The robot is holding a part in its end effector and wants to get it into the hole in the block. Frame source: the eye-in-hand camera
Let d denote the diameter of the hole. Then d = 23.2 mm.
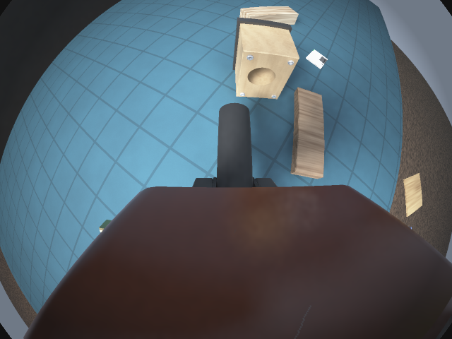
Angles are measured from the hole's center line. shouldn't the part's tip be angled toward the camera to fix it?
yes
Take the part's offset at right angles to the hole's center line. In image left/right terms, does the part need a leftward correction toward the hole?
No
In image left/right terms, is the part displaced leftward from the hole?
Yes
